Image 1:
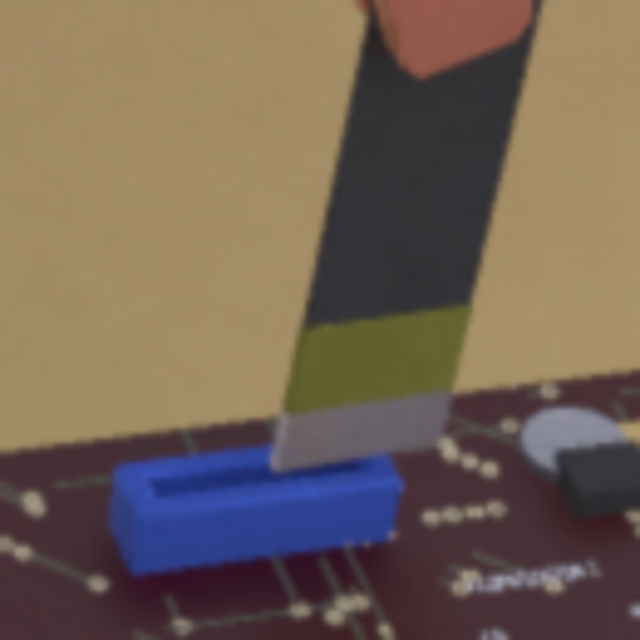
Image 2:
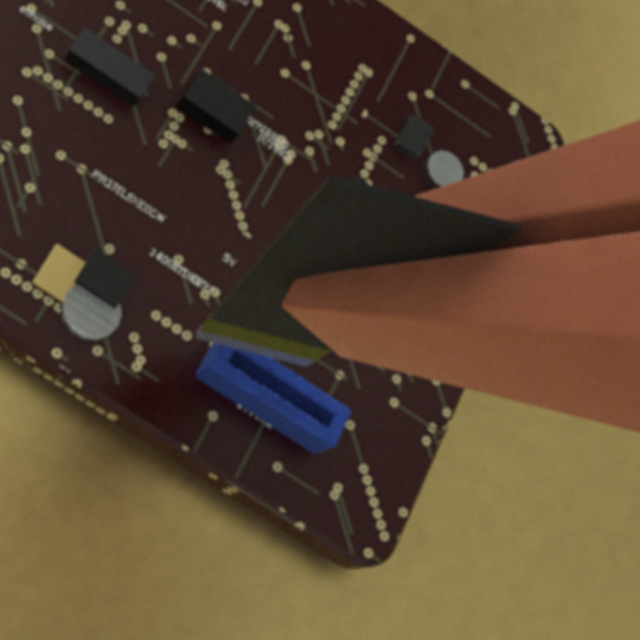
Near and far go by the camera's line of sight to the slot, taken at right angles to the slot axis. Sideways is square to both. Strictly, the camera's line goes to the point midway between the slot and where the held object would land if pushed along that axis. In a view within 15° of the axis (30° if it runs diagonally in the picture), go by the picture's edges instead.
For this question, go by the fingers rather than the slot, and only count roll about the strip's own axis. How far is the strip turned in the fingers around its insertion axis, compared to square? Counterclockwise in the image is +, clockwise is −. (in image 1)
16°

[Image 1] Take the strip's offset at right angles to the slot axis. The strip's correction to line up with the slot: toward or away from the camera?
Toward

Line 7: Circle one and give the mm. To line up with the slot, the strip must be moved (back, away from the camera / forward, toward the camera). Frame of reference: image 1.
Forward, toward the camera, 1.2 mm

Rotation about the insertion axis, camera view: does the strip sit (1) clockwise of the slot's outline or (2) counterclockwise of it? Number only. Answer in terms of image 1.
2

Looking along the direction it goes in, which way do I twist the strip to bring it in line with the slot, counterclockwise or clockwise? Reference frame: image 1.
Twist it 16° clockwise.

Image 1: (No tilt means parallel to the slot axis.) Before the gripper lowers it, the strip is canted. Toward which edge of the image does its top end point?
Right

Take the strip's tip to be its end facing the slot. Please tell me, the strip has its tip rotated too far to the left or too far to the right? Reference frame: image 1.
Too far to the left.

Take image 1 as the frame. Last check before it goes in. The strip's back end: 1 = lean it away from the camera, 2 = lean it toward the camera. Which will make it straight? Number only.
2

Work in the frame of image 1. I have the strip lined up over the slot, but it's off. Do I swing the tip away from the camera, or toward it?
Away from the camera.

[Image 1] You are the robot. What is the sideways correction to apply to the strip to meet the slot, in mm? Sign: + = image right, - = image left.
-6.0 mm
